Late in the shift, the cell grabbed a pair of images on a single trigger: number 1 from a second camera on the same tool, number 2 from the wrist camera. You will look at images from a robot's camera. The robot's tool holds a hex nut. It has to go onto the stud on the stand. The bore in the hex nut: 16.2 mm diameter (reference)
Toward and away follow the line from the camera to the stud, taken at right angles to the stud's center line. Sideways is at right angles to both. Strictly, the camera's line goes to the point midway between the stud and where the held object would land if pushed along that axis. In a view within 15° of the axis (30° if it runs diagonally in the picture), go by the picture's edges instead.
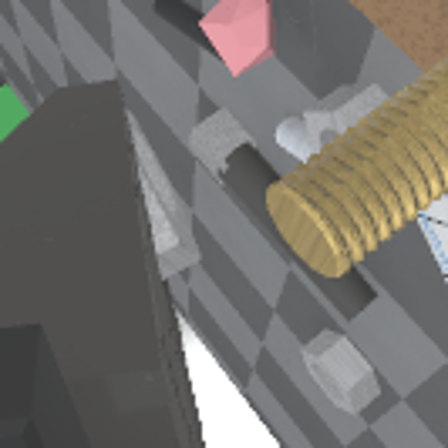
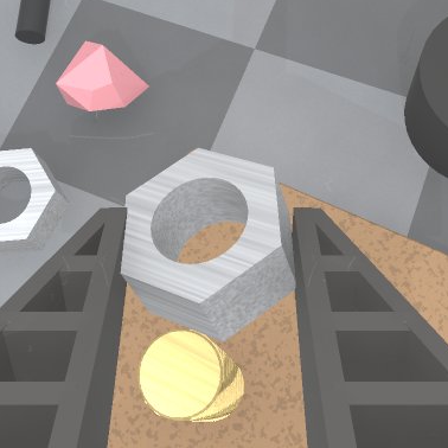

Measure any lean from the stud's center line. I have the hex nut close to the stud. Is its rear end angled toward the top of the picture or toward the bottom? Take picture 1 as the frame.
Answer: Top

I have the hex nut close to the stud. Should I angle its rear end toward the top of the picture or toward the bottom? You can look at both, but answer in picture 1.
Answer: Bottom

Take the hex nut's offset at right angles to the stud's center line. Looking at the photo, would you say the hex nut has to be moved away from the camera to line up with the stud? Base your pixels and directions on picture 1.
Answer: No

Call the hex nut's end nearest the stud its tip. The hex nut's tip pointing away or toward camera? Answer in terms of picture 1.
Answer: toward

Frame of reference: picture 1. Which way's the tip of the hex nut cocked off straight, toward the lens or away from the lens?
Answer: Toward

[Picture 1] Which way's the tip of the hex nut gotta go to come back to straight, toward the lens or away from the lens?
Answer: Away

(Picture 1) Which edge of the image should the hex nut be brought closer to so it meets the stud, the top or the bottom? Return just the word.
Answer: bottom

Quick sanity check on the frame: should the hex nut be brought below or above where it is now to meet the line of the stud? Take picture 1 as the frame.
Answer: Below
